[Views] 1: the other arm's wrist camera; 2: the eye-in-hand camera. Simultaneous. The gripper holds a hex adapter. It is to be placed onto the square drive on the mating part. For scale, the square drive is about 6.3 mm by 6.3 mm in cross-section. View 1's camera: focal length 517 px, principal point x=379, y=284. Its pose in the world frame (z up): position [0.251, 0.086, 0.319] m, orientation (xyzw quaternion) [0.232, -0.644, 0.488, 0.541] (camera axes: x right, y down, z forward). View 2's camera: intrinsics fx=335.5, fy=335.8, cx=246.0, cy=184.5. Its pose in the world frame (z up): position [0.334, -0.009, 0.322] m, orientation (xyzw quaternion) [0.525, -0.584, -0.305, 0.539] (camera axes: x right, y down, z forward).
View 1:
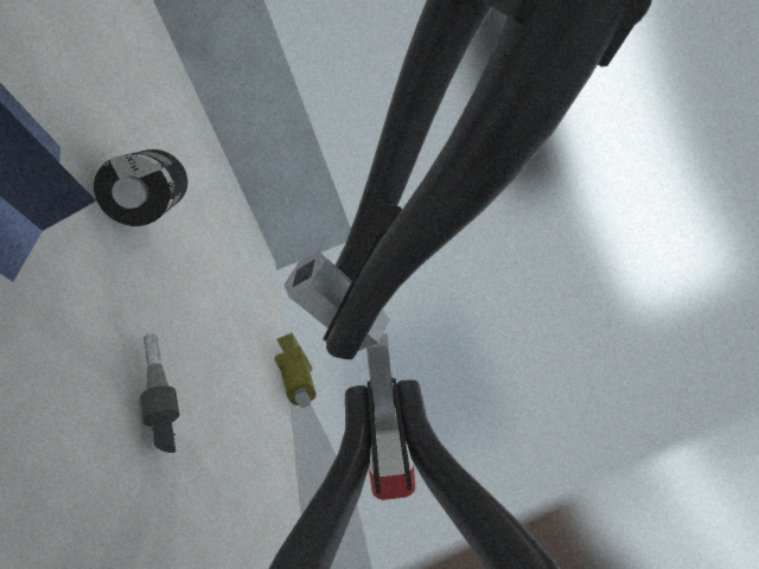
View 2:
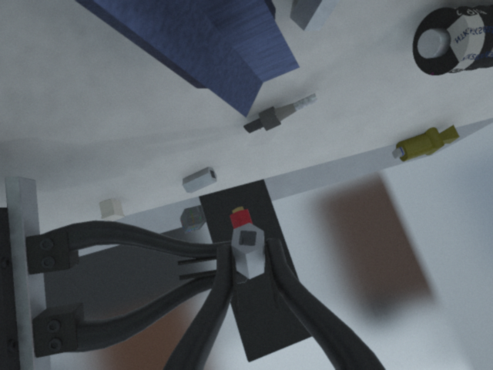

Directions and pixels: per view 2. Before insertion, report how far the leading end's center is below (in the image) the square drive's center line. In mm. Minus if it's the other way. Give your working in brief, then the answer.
Leading end at x=251, y=264, square drive at x=250, y=266
Gap along the axis ≈ 3.8 mm
Pushed straight on, it lands at x=249, y=263
Its miss has a component of 3.0 px up in the image
Scale that way ≈ 2.11 px/mm
Offset = 3.0 / 2.11 = 1.4 mm
=> -1.4
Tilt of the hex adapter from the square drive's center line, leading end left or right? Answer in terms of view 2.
Right
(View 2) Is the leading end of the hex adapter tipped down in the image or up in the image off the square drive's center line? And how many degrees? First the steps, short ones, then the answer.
Leading end at x=251, y=264
20 mm back along its center line: x=248, y=244
If it were straight, that would be at x=261, y=272
The difference has a component of 26.2 px up in the image
At about 2.44 px/mm, that's 26.2 / 2.44 = 10.7 mm
Its rear end leans asin(10.7 / 20) = 32° that way, so its leading end points down in the image
=> Down, 32°
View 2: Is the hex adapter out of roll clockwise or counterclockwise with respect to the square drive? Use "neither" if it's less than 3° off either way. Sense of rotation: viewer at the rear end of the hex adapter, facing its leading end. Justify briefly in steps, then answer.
Across its leading end, its midline runs from x=237, y=263 to x=264, y=265
Matched to the square drive, that would run from x=237, y=266 to x=264, y=262
So it's rolled about 15° clockwise
=> Clockwise
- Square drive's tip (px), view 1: x=376, y=340
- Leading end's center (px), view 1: x=370, y=329
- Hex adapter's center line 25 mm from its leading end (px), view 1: x=307, y=275
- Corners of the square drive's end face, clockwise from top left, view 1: x=365, y=335, x=387, y=333, x=389, y=345, x=365, y=348
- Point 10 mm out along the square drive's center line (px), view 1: x=373, y=309
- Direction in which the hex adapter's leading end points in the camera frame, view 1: [0.62, 0.59, 0.52]
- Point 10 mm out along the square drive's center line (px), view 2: x=254, y=269
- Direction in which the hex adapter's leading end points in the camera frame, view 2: [0.07, 0.60, 0.80]
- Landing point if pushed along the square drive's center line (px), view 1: x=371, y=341
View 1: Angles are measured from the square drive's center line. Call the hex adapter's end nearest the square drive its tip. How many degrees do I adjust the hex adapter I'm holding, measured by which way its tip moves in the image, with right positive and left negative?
-34°
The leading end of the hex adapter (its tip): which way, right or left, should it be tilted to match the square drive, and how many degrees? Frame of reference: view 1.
Left, 34°
